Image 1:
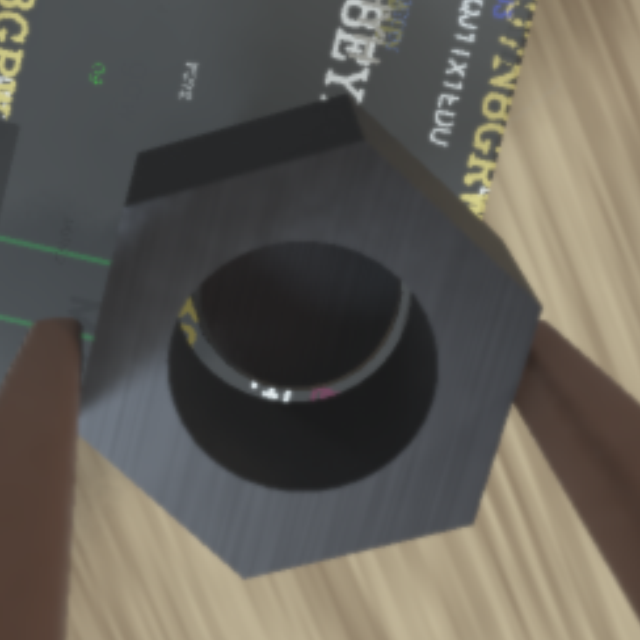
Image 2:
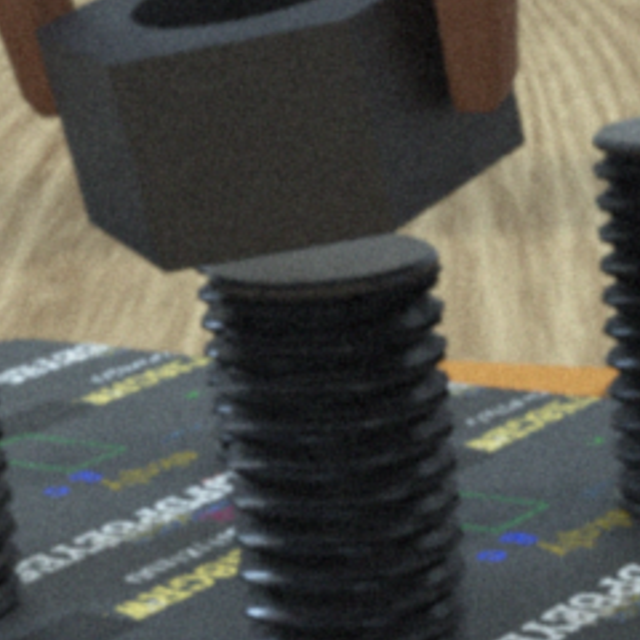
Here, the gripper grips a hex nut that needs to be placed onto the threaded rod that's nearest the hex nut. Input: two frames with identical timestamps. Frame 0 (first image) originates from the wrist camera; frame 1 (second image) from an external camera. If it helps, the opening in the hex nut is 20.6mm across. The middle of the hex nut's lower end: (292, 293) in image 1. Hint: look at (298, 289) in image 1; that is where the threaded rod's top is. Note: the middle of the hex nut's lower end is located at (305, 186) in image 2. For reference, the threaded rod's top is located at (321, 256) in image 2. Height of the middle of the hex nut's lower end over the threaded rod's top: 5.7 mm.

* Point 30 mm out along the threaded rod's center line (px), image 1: (351, 365)
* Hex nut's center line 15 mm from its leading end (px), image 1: (300, 359)
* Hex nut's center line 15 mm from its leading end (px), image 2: (261, 10)
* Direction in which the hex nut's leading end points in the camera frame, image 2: [0.22, 0.89, 0.40]
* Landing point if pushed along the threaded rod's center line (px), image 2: (311, 254)
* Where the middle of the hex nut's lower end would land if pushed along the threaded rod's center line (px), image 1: (285, 281)
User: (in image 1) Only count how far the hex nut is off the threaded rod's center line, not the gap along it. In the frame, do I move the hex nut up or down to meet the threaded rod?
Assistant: down
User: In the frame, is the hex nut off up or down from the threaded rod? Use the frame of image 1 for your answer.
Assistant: up
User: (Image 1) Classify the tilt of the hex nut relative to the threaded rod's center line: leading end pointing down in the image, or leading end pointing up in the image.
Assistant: Up
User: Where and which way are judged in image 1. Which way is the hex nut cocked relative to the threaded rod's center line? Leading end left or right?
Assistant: Right
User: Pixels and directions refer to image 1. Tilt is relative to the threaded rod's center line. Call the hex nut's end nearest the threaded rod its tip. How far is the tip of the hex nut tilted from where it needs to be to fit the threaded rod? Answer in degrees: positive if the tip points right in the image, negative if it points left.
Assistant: +4°
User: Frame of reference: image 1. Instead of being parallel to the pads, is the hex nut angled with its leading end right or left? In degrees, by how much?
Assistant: Right, 4 deg
